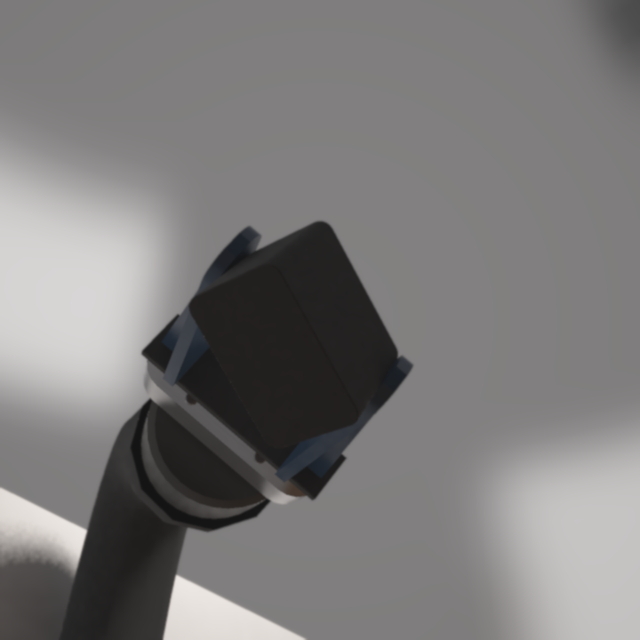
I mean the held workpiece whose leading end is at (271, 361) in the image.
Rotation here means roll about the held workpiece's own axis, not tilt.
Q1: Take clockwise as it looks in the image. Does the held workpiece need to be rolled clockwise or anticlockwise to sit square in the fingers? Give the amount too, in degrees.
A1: 24 degrees anticlockwise
